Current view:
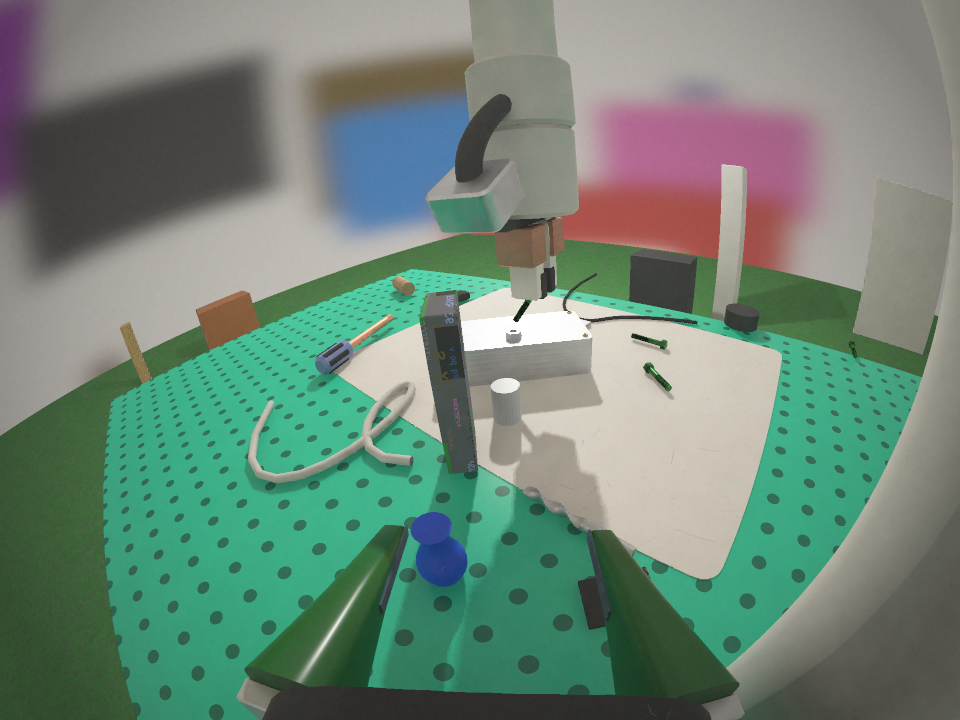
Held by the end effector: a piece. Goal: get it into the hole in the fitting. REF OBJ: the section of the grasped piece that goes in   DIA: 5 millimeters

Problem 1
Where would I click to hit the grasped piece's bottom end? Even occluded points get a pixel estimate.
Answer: (515, 320)
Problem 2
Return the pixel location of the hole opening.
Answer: (513, 331)
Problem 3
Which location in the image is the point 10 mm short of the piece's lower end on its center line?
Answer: (521, 310)
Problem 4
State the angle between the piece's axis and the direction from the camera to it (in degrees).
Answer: 69
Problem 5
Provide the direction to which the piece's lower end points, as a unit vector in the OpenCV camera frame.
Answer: [-0.47, 0.74, 0.47]
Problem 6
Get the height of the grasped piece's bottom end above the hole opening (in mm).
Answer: 9.0
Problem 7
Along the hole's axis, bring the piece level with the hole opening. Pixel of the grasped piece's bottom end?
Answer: (516, 331)
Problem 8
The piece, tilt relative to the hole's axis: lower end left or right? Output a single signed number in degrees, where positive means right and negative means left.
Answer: -34
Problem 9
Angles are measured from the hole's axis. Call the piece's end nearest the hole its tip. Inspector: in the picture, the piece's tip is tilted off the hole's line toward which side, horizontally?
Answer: Left
